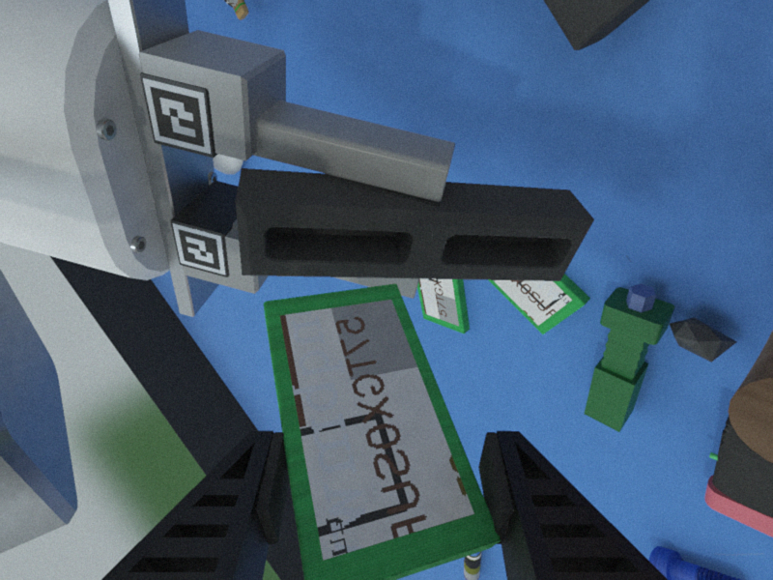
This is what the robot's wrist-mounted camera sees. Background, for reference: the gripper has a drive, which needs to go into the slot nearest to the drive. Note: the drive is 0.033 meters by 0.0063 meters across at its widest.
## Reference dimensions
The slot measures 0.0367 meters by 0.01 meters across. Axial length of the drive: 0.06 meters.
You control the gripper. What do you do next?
Swing the drive's back end 8° to the left and 6° toward the viewer, pivoting on its leading end. Turn it 3° clockwise, as seen from its back end. Shift the drive 3 mm to the right and 8 mm toward the viewer. Then guide it straight in.
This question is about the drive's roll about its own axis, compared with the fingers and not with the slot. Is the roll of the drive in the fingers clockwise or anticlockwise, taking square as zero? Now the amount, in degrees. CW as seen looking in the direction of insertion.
clockwise, 8°
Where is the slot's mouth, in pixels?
[340, 246]
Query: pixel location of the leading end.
[332, 299]
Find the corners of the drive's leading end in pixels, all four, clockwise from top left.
[262, 300], [397, 282], [394, 299], [264, 317]
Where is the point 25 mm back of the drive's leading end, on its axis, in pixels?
[357, 388]
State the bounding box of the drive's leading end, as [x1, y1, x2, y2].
[262, 282, 397, 317]
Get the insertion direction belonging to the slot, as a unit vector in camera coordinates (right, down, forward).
[-0.14, -0.69, 0.71]
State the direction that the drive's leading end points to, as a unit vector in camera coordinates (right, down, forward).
[-0.28, -0.74, 0.61]
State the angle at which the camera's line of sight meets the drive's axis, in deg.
51°
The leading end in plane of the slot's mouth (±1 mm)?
no
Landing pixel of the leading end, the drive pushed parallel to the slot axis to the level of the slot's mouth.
[330, 272]
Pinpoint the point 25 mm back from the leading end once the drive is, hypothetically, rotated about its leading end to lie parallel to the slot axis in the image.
[339, 384]
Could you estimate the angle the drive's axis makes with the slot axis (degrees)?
10°
